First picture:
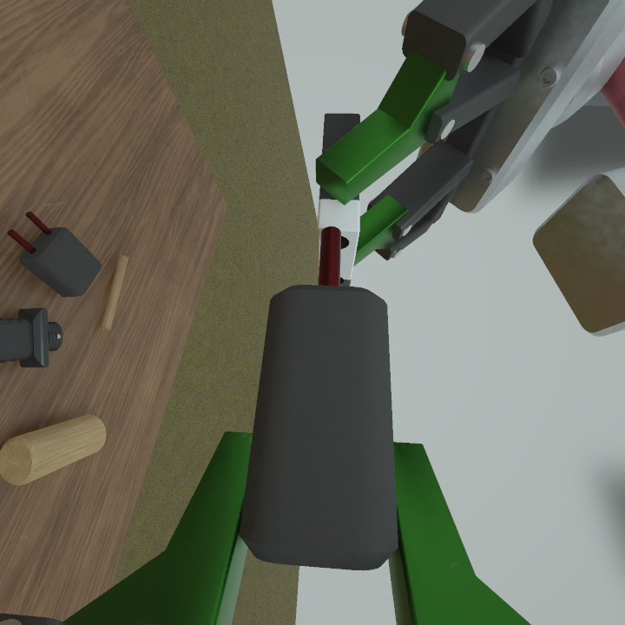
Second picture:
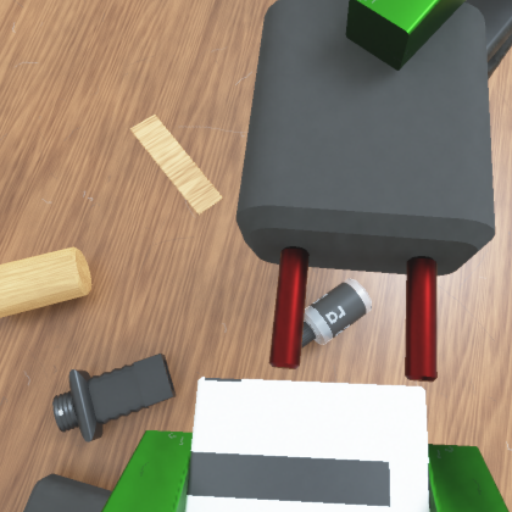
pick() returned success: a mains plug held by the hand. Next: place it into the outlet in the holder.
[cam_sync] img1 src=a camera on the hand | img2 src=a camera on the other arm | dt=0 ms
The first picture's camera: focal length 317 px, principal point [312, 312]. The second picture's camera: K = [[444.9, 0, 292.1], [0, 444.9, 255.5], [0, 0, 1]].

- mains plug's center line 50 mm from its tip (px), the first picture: [320, 485]

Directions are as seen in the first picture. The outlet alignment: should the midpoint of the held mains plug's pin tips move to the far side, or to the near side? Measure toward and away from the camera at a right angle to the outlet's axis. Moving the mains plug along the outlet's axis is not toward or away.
far side

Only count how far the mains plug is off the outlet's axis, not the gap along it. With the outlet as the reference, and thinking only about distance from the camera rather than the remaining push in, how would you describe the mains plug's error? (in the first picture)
Closer to the camera than the target
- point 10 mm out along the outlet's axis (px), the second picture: [312, 310]
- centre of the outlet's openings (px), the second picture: [310, 383]
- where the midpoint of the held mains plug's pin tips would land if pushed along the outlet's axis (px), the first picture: [330, 251]
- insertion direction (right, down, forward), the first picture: [0.06, -0.92, 0.38]
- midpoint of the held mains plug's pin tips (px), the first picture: [330, 256]

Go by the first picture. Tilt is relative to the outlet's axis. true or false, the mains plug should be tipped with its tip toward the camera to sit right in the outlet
true

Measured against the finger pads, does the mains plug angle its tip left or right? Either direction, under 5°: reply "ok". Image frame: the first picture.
ok
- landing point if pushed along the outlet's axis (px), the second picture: [351, 385]
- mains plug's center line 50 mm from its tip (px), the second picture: [366, 77]
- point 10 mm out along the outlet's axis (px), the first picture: [334, 297]
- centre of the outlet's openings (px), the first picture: [335, 263]
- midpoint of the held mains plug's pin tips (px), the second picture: [351, 374]
